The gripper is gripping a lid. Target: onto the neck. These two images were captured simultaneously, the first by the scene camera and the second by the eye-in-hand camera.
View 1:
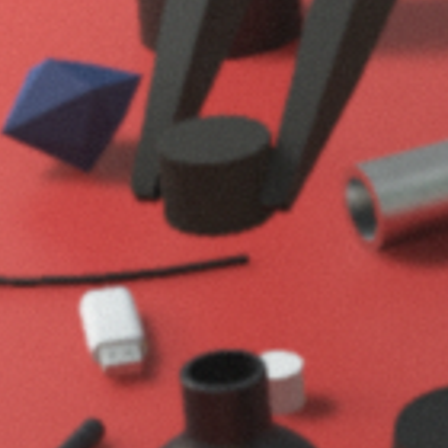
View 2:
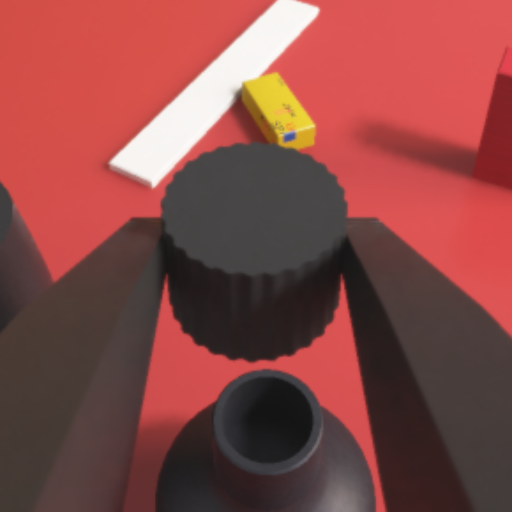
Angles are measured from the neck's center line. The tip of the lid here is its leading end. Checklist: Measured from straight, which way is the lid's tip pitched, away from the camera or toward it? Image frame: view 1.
The tip is pitched 2° away from the camera.
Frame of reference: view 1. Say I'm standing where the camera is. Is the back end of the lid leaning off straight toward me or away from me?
Toward
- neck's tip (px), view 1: (223, 368)
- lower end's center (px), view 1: (221, 211)
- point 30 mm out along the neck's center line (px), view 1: (213, 263)
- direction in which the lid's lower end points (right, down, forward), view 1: [0.08, 0.92, 0.38]
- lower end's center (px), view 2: (254, 288)
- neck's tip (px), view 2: (267, 418)
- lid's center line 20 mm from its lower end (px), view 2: (254, 204)
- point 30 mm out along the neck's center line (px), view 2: (269, 332)
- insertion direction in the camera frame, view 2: [0.00, 0.78, 0.63]
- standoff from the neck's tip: 44.3 mm
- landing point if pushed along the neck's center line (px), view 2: (253, 423)
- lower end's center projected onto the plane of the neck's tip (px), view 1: (235, 367)
